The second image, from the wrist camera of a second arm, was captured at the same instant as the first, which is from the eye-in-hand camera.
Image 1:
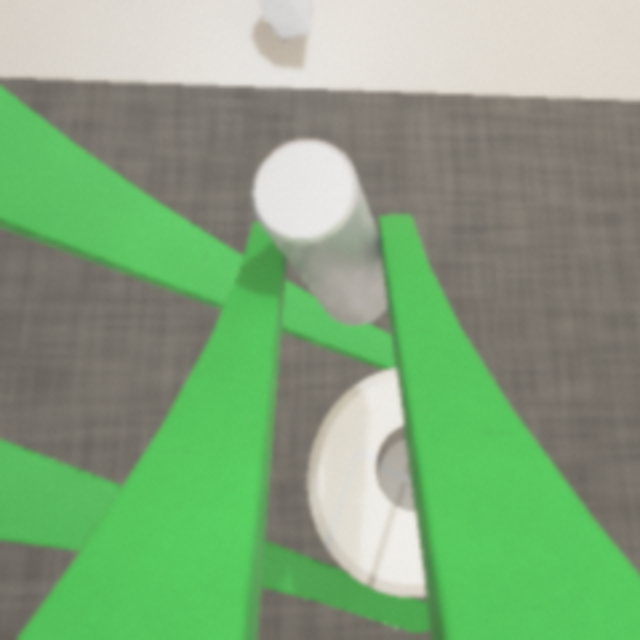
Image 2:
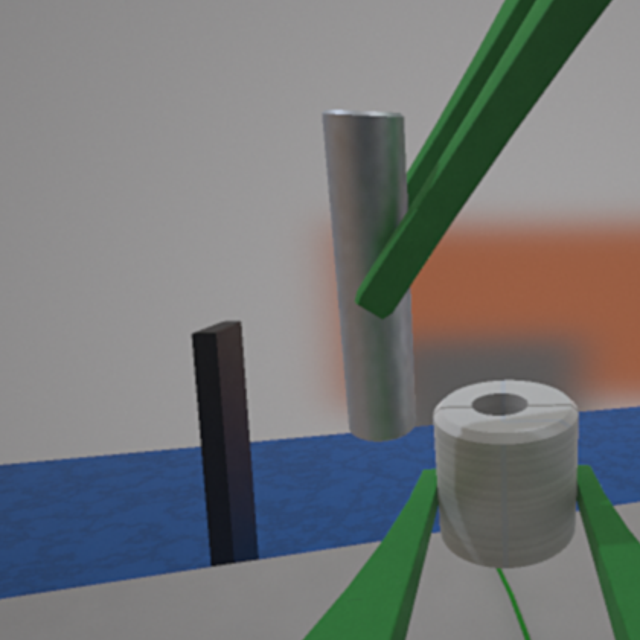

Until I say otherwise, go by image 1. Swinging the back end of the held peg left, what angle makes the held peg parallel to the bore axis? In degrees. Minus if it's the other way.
-4
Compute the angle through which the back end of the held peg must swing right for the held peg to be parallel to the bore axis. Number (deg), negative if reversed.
+4
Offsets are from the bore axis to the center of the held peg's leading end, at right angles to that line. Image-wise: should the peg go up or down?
Down
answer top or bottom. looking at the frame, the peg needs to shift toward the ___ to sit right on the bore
bottom
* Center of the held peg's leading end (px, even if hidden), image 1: [356, 287]
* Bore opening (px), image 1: [415, 466]
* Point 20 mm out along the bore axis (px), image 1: [417, 457]
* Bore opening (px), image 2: [499, 403]
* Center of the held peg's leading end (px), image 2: [382, 426]
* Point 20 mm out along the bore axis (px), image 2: [498, 318]
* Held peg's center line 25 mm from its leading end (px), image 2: [375, 302]
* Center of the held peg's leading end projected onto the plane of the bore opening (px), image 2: [384, 442]
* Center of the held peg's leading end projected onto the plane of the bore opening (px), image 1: [357, 291]
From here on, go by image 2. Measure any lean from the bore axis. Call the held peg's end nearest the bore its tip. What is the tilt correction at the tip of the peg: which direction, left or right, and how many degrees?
Right, 2°
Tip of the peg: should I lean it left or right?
Right.
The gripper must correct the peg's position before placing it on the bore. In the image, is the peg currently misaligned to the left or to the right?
To the left
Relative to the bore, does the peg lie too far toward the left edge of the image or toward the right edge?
It lies too far toward the left edge.
